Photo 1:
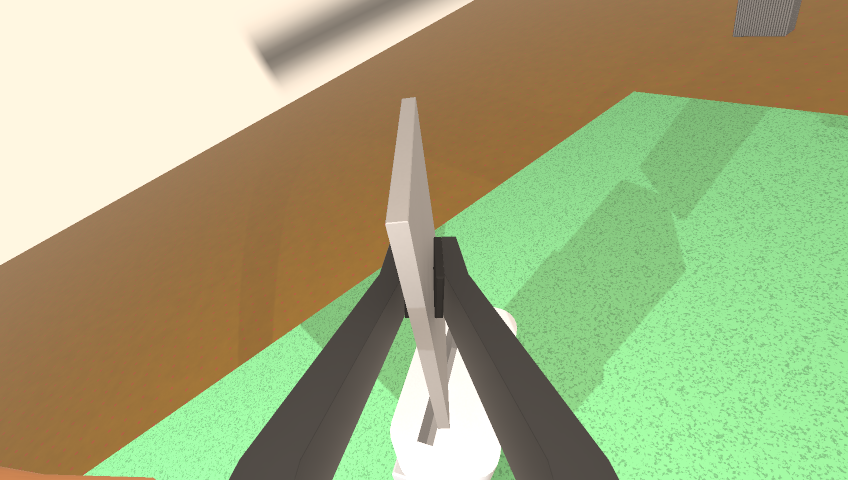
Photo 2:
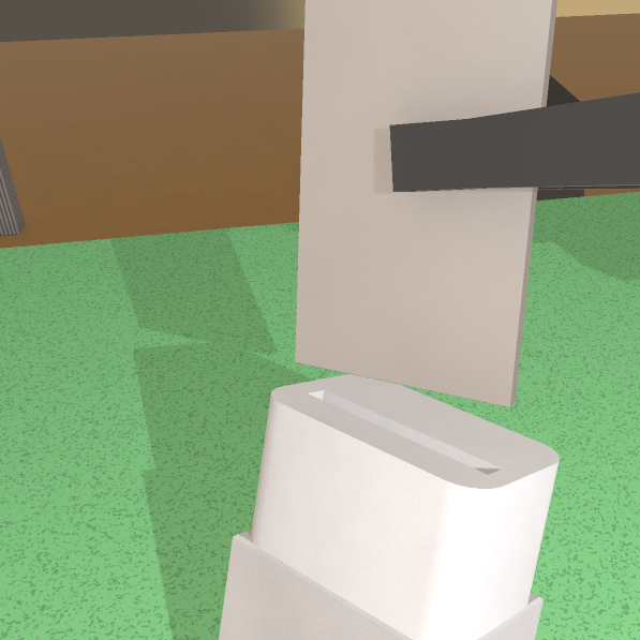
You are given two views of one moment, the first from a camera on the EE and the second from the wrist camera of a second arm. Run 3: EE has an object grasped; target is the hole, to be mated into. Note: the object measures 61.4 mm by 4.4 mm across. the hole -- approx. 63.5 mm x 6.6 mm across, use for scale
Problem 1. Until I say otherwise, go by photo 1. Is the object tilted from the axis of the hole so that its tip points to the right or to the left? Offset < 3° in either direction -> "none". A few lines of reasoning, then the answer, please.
Tip at (441, 353)
50 mm back along its center line: (427, 276)
If it were straight, that would be at (442, 284)
The difference has a component of 14.5 px to the left
At about 2.96 px/mm, that's 14.5 / 2.96 = 4.9 mm
Its rear end leans asin(4.9 / 50) = 6° that way, so its tip points to the right
Final answer: Right
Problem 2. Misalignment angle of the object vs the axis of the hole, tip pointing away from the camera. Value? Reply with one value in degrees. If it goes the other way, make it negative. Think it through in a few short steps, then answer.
Tip at (441, 353)
50 mm back along its center line: (427, 276)
If it were straight, that would be at (442, 284)
The difference has a component of 7.8 px further from the camera
At about 2.37 px/mm, that's 7.8 / 2.37 = 3.3 mm
Its rear end leans asin(3.3 / 50) = 4° that way, so its tip points nearer to the camera
Final answer: -4
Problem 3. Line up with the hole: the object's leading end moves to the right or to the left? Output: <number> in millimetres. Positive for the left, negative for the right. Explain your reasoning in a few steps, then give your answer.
Tip at (441, 353), hole at (444, 369)
Gap along the axis ≈ 13.4 mm
Pushed straight in, it lands at (441, 367)
Its miss has a component of 3.0 px to the left
Scale that way ≈ 2.18 px/mm
Offset = 3.0 / 2.18 = 1.4 mm
Final answer: -1.4
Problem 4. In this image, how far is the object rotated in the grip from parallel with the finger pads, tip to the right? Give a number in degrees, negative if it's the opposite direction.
7
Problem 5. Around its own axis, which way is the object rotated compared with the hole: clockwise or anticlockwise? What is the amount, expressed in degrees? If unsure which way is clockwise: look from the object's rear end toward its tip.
16° anticlockwise
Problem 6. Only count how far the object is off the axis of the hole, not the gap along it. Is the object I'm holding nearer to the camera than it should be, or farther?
It's farther than it should be.
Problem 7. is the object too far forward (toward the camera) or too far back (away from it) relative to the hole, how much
too far back, 1.0 mm
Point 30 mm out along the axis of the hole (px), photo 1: (445, 336)
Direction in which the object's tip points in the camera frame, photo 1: [0.13, 0.74, 0.67]
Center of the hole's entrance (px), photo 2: (399, 429)
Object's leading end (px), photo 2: (402, 382)
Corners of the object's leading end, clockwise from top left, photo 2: (295, 362), (303, 358), (515, 402), (510, 408)
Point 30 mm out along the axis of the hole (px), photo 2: (418, 322)
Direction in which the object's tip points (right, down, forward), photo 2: [-0.10, 0.95, 0.29]
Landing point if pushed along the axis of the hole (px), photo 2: (394, 429)
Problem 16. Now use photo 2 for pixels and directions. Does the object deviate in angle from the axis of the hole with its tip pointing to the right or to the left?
Right
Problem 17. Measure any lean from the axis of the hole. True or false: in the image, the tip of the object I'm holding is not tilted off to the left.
True
